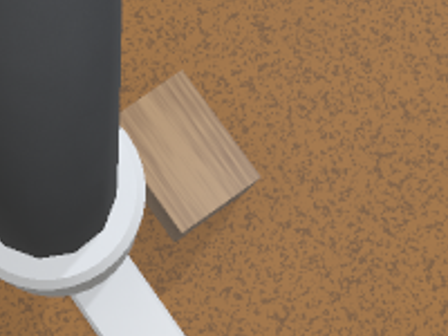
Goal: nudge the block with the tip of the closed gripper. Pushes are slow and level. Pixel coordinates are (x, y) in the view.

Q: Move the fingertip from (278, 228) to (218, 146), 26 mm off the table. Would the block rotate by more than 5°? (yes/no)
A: yes
